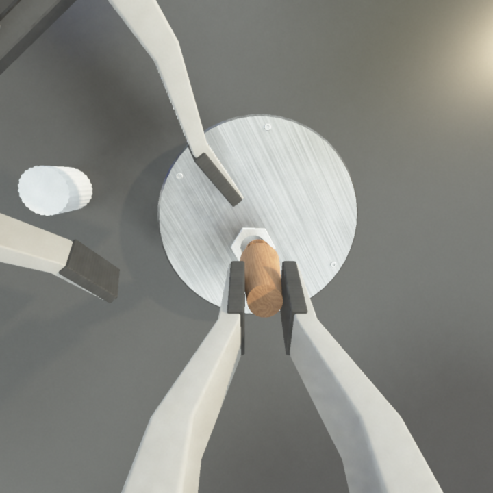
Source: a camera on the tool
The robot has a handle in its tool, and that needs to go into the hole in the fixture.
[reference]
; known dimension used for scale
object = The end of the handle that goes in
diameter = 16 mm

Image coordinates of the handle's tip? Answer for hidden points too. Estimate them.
x=258, y=251
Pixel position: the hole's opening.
x=253, y=247
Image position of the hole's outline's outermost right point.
x=266, y=247
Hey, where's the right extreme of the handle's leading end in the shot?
x=270, y=251
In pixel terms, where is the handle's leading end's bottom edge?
x=257, y=263
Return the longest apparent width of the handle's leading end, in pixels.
24
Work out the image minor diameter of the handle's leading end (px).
23
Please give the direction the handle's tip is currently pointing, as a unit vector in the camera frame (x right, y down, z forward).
[0.00, -0.25, 0.97]
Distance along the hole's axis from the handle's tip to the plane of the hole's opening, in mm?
Can't tell exactly from nearly end-on: roughly 10 to 30 mm. A look from the side would help.
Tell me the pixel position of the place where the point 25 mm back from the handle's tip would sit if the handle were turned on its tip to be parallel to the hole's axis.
x=263, y=263
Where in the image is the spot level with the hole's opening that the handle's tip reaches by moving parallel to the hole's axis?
x=255, y=244
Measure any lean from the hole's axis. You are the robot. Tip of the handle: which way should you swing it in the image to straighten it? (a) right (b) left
b
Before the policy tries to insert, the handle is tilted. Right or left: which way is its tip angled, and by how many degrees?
Right, 4 degrees
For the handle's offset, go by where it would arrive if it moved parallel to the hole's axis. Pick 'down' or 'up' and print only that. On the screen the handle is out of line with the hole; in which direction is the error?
up
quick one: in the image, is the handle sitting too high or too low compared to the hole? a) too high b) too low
a
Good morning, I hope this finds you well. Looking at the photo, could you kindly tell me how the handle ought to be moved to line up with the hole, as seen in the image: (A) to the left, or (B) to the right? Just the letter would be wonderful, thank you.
A
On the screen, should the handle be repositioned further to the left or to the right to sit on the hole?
It should be repositioned further to the left.
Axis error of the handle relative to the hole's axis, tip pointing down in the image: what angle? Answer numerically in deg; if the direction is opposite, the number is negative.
-1
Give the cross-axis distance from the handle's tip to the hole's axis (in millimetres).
2.3
